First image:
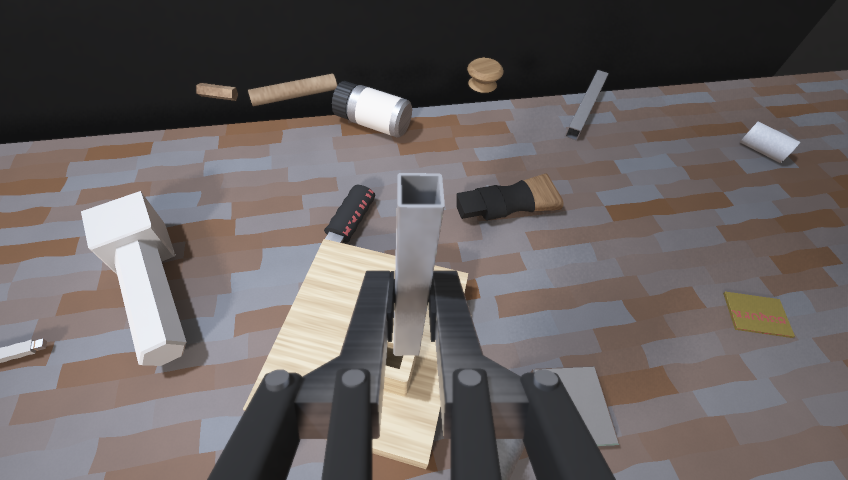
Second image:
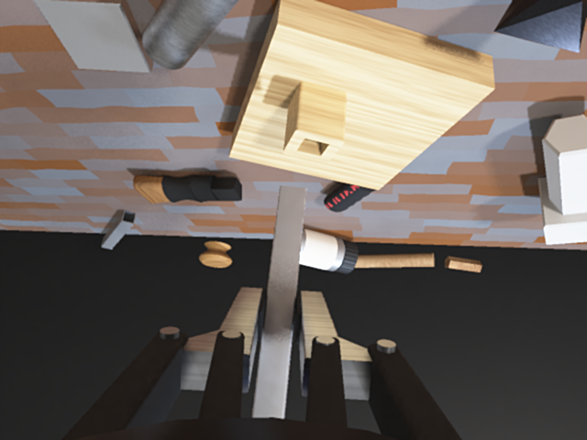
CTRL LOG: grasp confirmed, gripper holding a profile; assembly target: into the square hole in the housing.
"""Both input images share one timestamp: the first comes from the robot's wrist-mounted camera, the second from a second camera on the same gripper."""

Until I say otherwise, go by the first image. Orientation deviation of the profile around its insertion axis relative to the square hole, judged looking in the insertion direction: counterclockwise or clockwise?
counterclockwise
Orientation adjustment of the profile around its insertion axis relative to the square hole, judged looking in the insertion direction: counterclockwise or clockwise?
clockwise
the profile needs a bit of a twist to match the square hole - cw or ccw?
cw
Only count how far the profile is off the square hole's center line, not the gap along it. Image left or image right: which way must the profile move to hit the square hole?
Image left
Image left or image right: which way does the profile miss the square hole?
Image right
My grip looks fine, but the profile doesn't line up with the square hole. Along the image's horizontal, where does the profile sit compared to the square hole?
To the right of it.
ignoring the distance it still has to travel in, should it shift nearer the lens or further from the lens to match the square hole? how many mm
further from the lens, 3.3 mm
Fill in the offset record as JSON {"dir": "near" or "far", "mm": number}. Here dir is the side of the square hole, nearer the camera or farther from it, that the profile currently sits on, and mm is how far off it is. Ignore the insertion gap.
{"dir": "near", "mm": 3.3}
